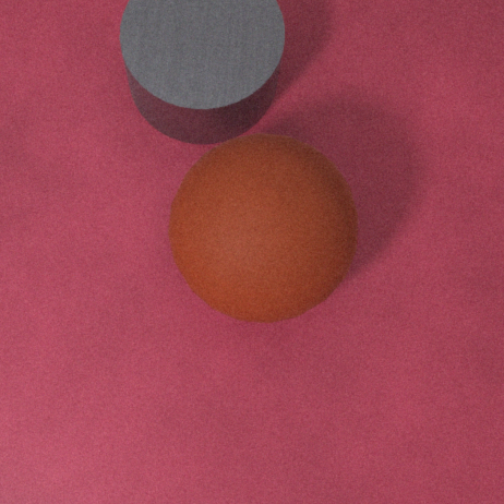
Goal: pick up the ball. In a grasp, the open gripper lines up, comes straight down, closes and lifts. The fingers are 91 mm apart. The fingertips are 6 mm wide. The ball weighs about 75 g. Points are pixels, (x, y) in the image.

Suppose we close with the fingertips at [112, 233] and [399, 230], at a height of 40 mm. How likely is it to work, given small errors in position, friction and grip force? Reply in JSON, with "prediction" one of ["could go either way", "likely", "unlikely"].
{"prediction": "could go either way"}
